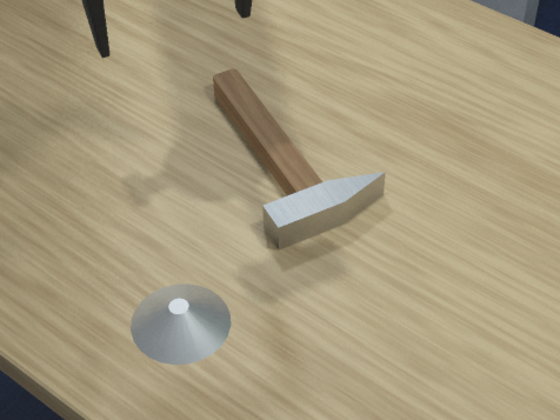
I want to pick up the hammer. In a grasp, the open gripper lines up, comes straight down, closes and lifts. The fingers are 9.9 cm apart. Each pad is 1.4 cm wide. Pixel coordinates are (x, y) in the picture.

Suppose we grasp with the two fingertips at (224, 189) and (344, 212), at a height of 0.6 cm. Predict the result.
A finger hits the hammer on the way in.
